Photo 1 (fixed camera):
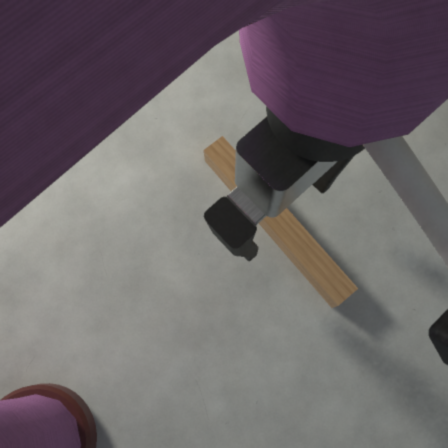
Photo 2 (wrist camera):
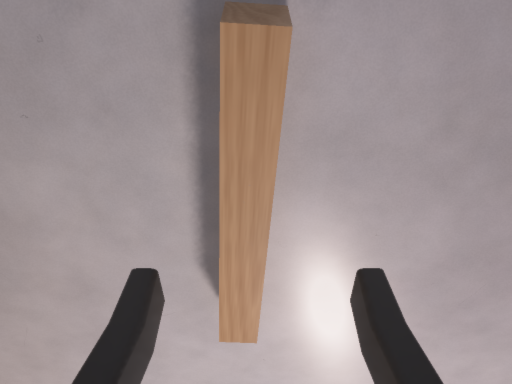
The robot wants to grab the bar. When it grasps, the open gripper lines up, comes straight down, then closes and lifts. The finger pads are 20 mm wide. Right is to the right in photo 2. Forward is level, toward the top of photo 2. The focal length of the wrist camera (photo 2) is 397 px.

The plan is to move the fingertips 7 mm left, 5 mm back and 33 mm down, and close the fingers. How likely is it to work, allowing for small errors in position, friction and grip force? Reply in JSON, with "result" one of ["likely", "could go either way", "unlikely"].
{"result": "could go either way"}

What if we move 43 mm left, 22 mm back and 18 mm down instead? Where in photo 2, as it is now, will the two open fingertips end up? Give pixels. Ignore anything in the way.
(79, 285) and (239, 285)

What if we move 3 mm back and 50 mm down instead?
(182, 204) and (331, 204)
